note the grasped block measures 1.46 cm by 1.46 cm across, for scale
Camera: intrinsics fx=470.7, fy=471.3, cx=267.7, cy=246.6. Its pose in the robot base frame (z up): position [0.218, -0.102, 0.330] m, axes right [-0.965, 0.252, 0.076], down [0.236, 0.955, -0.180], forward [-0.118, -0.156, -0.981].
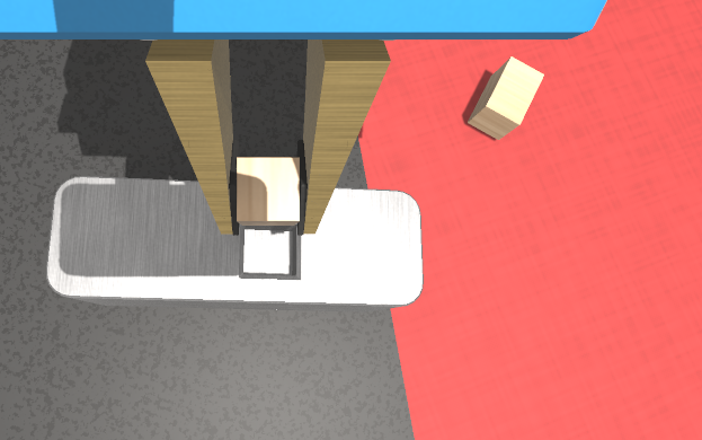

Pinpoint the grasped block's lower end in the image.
(268, 199)
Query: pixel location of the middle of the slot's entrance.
(270, 248)
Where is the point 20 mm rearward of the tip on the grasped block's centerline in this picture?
(268, 191)
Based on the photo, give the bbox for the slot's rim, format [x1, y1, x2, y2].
[243, 221, 297, 275]
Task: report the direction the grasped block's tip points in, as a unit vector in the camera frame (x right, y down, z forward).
[0.00, 0.00, 1.00]
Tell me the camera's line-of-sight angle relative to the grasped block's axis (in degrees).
6 deg
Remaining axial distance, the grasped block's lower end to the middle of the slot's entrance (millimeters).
Can't tell exactly when looking along the axis: roughly 0 to 13 mm. A look from the side would settle it.
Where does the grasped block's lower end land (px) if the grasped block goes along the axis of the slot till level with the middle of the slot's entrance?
(266, 207)
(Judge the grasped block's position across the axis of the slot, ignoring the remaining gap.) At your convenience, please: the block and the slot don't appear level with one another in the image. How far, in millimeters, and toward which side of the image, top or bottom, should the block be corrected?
Toward the bottom, 12.4 mm
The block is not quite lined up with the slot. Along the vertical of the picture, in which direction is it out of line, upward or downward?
Upward
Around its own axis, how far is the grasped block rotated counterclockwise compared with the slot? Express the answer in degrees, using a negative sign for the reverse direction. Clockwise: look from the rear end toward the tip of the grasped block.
2
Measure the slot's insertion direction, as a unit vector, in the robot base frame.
[0.00, 0.00, -1.00]
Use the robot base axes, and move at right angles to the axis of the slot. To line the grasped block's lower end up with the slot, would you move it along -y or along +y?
+y
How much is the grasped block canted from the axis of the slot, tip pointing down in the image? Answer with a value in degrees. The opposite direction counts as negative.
-11
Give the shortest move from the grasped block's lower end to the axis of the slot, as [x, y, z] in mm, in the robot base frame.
[1.8, 12.4, 0.0]
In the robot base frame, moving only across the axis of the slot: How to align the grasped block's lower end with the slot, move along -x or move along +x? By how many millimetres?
+x, 1.8 mm
